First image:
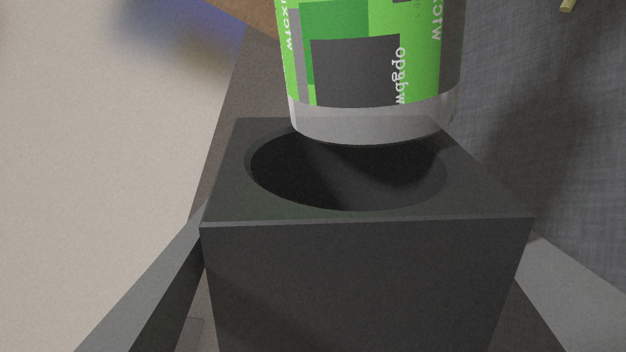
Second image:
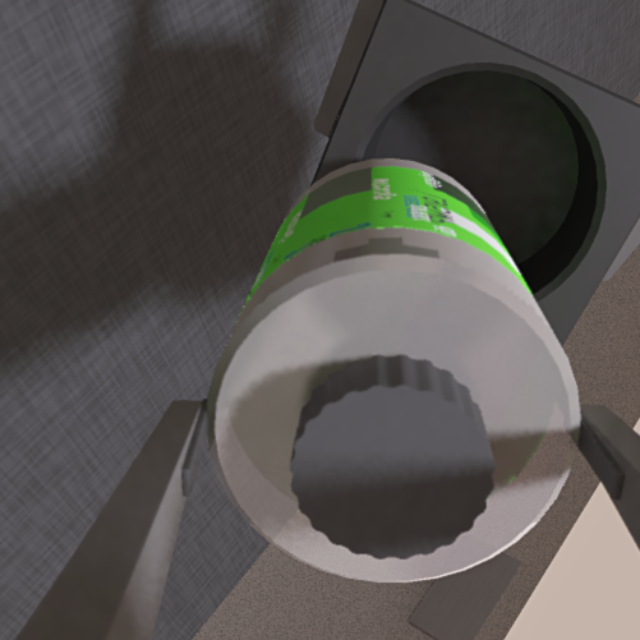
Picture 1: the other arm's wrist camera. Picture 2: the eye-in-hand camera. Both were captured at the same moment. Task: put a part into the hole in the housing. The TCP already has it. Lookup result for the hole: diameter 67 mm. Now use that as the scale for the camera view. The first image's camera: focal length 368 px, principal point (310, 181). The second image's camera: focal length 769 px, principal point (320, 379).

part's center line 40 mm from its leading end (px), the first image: (367, 9)
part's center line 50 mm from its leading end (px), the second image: (386, 337)
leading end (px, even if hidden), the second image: (384, 273)
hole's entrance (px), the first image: (347, 155)
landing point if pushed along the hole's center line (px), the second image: (385, 269)
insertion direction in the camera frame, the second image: [0.17, -0.38, 0.91]
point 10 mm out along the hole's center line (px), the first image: (348, 127)
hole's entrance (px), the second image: (473, 199)

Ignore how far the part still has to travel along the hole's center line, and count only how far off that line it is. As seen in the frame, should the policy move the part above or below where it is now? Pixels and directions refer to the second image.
Above
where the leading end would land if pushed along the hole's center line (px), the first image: (370, 125)
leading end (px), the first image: (371, 115)

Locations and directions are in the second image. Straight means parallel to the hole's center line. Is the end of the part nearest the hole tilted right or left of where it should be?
left

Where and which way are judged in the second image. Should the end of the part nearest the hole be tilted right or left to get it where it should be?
right
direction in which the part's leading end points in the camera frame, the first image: [0.11, 0.86, 0.49]
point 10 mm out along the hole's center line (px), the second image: (473, 205)

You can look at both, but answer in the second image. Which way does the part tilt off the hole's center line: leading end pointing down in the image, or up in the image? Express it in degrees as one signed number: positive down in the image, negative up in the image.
-2

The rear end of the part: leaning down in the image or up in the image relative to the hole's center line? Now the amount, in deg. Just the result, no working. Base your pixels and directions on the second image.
down, 2°
